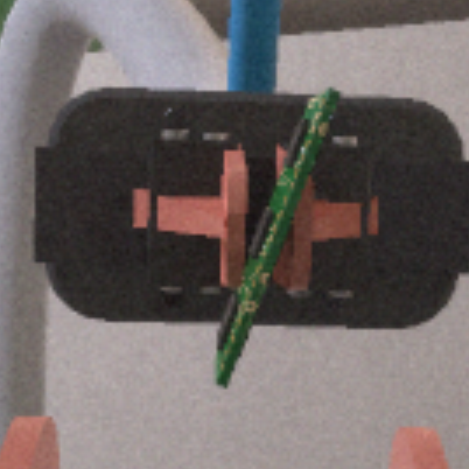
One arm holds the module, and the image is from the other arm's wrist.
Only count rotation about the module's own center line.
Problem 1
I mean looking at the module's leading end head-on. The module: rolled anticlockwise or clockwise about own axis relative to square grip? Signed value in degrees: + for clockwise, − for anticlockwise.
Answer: 19
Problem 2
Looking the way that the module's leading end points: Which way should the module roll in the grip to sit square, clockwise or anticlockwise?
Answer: clockwise
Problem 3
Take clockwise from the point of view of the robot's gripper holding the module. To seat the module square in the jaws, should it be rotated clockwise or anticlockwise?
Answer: clockwise
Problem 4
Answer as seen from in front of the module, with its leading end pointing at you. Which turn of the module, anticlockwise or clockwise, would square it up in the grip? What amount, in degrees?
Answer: 19 degrees anticlockwise
